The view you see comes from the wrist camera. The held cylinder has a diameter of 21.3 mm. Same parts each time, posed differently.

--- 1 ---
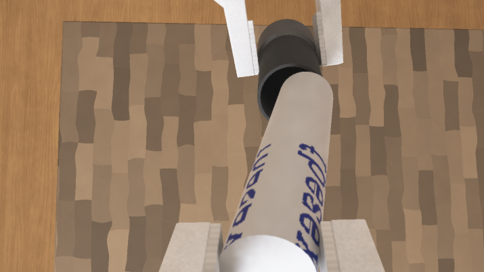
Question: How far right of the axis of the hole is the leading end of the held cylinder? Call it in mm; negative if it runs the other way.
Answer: +6

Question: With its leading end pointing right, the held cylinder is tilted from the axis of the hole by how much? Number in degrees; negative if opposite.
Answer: +8
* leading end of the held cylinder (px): (306,97)
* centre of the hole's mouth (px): (291,97)
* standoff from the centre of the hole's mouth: 3 mm

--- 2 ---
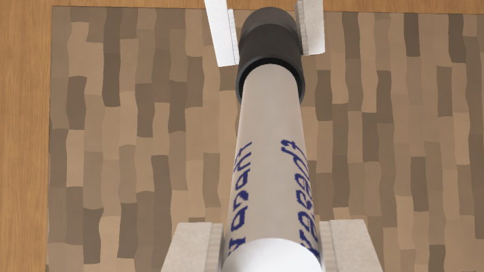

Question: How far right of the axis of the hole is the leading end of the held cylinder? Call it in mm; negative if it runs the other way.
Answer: 0

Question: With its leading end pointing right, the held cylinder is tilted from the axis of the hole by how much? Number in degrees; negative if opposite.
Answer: 0
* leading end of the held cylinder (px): (270,90)
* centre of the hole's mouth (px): (270,88)
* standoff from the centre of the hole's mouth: 2 mm

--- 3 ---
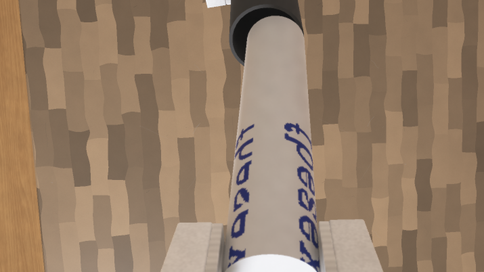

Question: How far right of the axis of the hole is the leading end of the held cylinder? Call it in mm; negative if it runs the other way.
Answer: +3

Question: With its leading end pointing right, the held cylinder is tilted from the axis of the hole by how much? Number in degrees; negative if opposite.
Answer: +3
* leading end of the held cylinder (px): (275,43)
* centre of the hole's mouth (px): (266,40)
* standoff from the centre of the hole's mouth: 1 mm

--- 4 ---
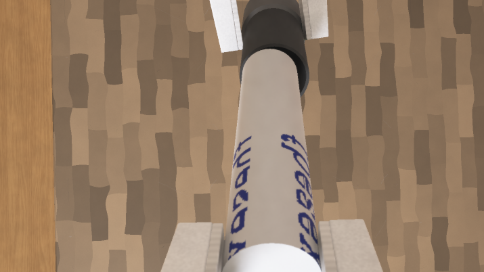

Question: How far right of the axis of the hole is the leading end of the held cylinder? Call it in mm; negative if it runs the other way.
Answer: -2

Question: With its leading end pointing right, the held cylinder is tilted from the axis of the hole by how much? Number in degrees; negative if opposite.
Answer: 0
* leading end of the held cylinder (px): (269,75)
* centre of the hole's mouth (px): (274,77)
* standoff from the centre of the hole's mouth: 5 mm

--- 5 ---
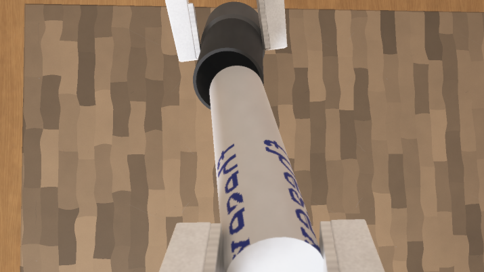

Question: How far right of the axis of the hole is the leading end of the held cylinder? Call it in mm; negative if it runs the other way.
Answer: +4

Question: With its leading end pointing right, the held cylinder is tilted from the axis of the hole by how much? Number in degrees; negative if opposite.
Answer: -6
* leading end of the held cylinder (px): (236,91)
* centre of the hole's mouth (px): (228,82)
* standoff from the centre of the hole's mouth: 2 mm

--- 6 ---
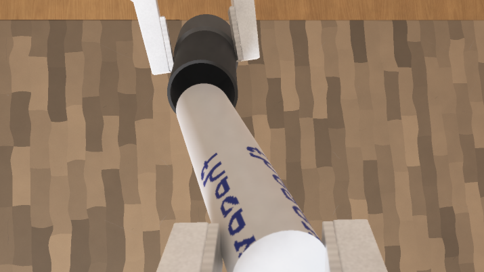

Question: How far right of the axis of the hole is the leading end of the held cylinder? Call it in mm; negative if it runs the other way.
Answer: +1

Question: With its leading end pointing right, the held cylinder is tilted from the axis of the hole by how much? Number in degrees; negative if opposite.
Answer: -10
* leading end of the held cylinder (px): (203,109)
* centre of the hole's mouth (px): (202,94)
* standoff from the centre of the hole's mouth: 4 mm

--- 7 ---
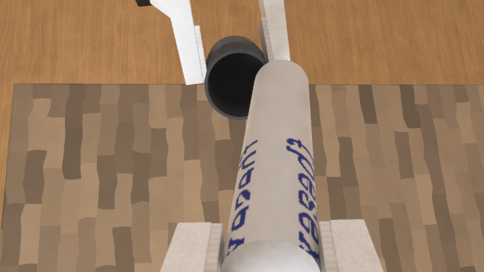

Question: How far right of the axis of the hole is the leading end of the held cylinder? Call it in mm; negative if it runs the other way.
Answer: +16

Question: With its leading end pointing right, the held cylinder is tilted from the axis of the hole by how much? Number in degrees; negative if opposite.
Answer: +7
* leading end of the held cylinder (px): (281,85)
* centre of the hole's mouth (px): (239,85)

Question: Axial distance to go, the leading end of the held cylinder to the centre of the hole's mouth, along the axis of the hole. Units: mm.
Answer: Unclear from nearly end-on: about 0 to 9 mm. A side view would help.

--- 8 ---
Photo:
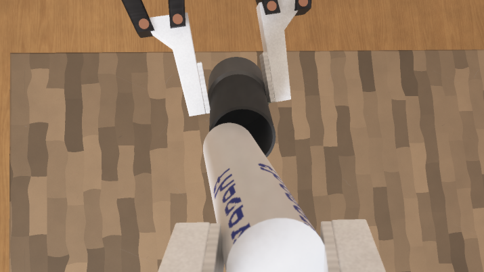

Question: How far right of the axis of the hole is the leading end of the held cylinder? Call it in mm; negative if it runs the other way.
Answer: -6

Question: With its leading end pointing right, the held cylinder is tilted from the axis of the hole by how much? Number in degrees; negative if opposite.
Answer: -5
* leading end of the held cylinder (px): (229,148)
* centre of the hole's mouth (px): (242,137)
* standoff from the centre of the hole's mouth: 4 mm
